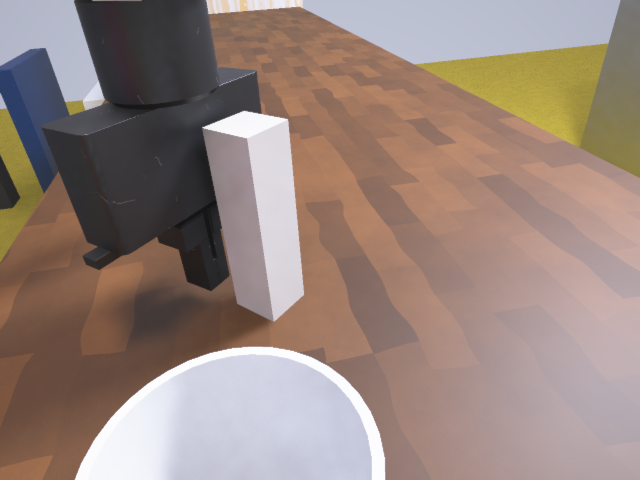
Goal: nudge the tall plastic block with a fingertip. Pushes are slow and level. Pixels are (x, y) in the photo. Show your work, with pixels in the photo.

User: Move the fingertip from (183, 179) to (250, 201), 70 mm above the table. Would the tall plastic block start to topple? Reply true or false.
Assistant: Center of mass: (259, 222)
The push is 70 mm up, and the edge of the base is 15 mm past the center of mass.
Tipping takes table friction over about 0.2, and most tables have more.
Answer: true
